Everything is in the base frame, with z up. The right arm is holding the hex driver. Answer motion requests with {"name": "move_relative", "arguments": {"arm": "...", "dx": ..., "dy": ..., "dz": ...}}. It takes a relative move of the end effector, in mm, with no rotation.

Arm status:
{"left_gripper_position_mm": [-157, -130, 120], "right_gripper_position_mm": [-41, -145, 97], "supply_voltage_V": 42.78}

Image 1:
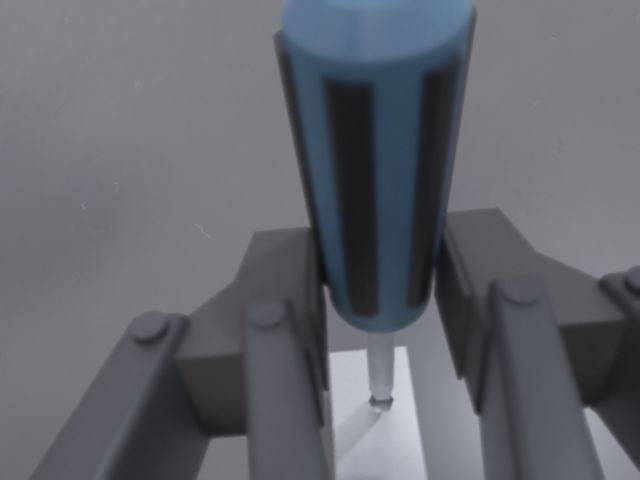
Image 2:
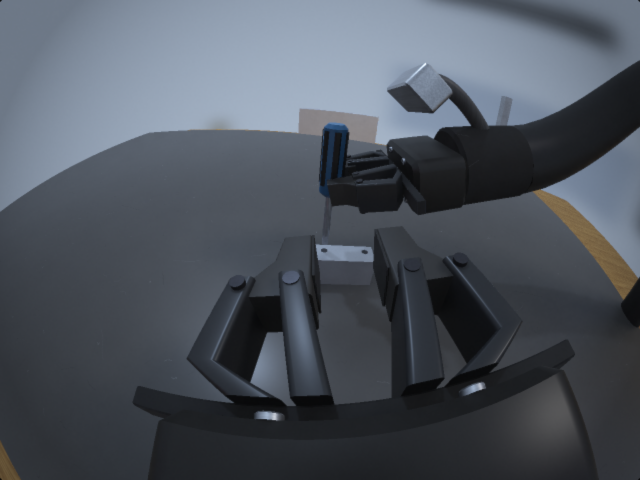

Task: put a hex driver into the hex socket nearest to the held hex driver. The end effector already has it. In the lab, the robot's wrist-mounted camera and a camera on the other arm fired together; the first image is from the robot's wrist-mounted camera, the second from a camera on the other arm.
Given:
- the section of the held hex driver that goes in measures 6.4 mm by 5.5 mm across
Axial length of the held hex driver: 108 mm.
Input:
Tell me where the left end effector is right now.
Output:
[-157, -130, 120]
